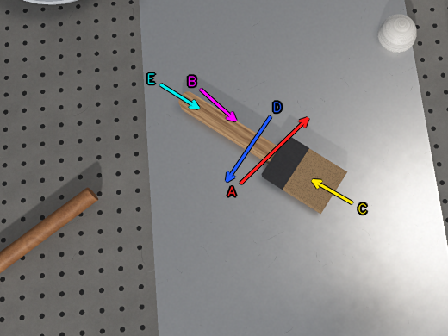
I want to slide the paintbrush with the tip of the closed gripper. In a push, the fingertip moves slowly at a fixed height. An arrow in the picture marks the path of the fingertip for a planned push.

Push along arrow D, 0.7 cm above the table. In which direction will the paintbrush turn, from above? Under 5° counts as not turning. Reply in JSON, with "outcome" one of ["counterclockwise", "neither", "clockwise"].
{"outcome": "counterclockwise"}

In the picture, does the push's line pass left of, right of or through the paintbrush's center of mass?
Left of it

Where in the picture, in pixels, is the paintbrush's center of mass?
(273, 155)

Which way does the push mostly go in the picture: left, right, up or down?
down
